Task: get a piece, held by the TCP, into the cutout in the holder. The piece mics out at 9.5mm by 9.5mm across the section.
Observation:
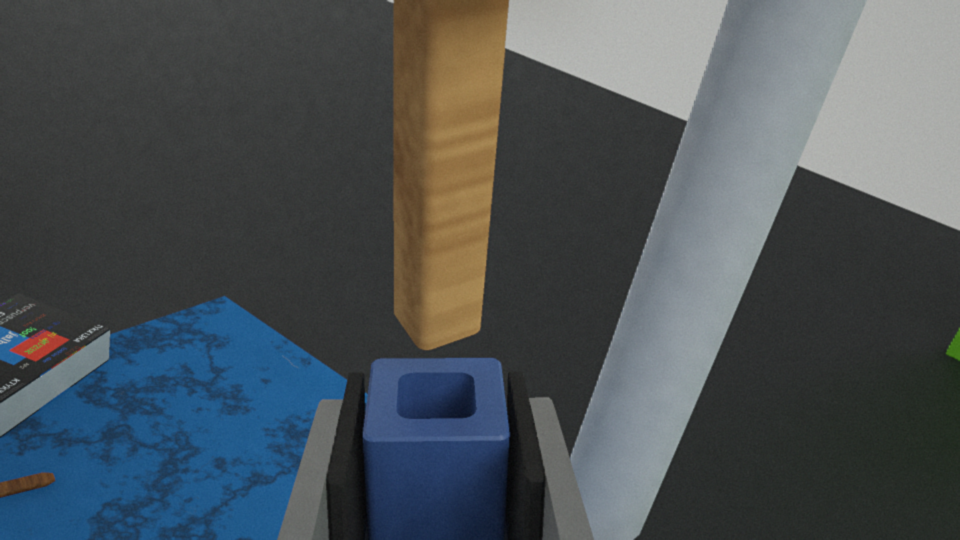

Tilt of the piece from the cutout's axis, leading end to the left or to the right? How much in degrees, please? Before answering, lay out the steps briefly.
Leading end at (436, 322)
30 mm back along its center line: (444, 131)
If it were straight, that would be at (436, 107)
The difference has a component of 7.9 px to the right
At about 8.6 px/mm, that's 7.9 / 8.6 = 0.9 mm
Its back end leans asin(0.9 / 30) = 2° that way, so its leading end points to the left
Final answer: 2 degrees left

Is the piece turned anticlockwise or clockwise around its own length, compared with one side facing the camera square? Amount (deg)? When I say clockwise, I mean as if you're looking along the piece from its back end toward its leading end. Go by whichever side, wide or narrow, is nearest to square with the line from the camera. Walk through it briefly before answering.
Across its leading end, its midline runs from (409, 331) to (463, 313)
Square to the camera, that would run from (406, 321) to (466, 323)
So it's rolled about 29° anticlockwise
Final answer: 29 degrees anticlockwise

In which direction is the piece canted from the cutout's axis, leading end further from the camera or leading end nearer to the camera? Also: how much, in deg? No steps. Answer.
13 degrees further

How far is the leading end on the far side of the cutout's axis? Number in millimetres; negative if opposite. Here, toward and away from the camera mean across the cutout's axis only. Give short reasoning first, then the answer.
Leading end at (436, 322), cutout at (436, 394)
Gap along the axis ≈ 6.8 mm
Pushed straight in, it lands at (436, 364)
Its miss has a component of 30.3 px further from the camera
Scale that way ≈ 4.23 px/mm
Offset = 30.3 / 4.23 = 7.2 mm
Final answer: 7.2

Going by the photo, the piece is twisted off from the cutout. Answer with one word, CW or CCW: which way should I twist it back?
CW

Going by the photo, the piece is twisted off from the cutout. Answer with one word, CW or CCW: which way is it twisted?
CCW
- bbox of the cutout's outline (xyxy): [395, 372, 477, 419]
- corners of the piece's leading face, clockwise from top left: (396, 312), (449, 295), (477, 332), (423, 351)
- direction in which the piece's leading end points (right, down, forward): [-0.06, 0.76, 0.65]
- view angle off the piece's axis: 46 degrees
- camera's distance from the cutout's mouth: 11.4 cm
